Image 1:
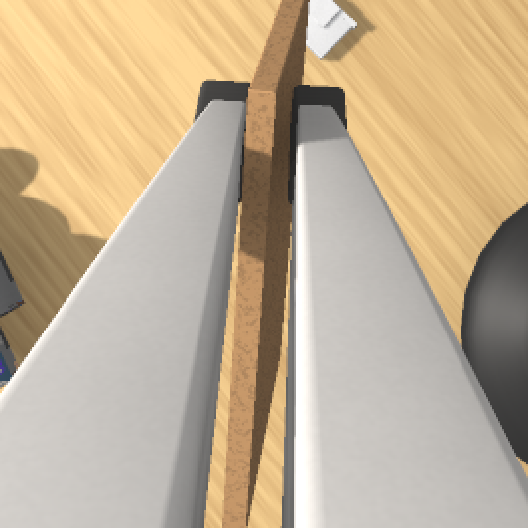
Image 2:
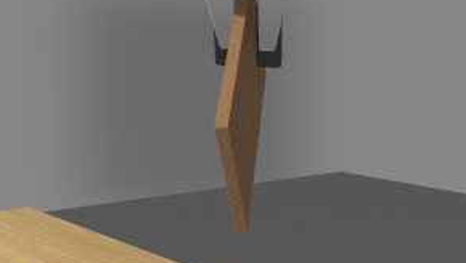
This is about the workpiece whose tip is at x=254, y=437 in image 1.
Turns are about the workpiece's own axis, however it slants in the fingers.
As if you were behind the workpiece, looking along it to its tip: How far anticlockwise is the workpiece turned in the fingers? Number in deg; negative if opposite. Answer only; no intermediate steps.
-6

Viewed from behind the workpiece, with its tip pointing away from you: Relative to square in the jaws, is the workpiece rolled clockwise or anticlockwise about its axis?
clockwise

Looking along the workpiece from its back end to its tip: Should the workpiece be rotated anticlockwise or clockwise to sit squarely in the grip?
anticlockwise

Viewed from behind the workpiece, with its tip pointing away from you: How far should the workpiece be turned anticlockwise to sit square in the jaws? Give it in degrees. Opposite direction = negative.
6

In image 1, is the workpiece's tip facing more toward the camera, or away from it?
away
